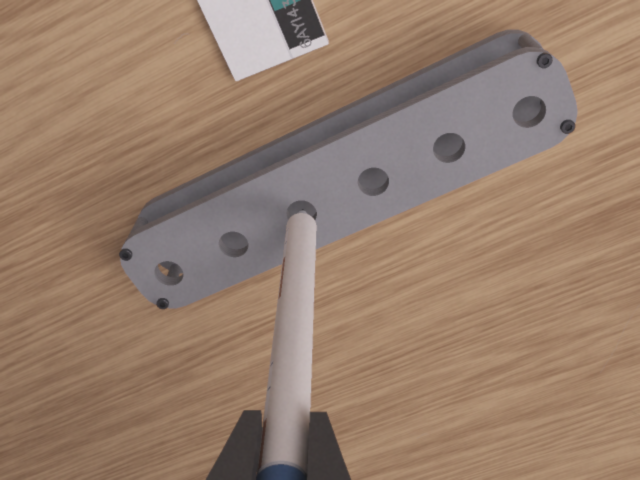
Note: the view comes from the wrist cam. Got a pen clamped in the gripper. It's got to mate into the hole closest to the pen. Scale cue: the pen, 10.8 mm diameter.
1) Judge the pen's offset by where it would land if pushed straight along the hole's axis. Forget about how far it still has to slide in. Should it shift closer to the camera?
No
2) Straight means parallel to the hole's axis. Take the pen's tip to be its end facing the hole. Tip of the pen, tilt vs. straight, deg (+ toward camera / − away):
-2°
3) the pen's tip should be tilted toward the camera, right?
yes
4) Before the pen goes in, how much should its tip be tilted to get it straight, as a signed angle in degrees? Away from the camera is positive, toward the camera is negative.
-2°
